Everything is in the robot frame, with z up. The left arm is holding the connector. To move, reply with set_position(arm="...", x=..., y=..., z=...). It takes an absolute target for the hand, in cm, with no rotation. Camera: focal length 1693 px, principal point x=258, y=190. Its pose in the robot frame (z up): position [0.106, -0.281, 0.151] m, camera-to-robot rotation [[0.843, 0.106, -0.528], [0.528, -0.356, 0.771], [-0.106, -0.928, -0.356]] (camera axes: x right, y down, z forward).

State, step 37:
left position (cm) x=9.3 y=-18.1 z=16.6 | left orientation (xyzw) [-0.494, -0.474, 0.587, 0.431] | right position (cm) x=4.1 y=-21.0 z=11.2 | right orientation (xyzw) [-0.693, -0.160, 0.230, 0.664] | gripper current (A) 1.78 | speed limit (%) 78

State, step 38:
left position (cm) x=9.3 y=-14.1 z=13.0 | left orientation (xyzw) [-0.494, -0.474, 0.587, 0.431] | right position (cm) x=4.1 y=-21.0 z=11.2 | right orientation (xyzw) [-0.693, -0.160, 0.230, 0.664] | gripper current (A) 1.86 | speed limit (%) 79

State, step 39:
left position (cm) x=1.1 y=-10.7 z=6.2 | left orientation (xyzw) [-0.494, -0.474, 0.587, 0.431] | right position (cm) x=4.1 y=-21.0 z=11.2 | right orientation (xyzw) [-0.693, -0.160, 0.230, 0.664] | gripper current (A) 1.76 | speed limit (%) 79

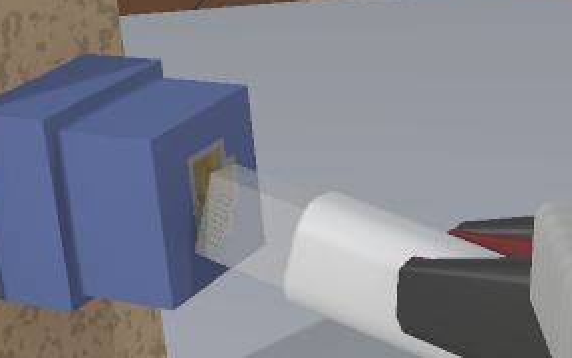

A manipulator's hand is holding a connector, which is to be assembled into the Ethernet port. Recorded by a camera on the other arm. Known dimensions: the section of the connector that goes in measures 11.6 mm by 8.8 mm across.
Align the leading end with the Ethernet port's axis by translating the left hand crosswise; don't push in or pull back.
set_position(arm="left", x=1.1, y=-10.5, z=6.3)

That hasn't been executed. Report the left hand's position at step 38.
x=9.3 y=-14.1 z=13.0

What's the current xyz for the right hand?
x=4.1 y=-21.0 z=11.2
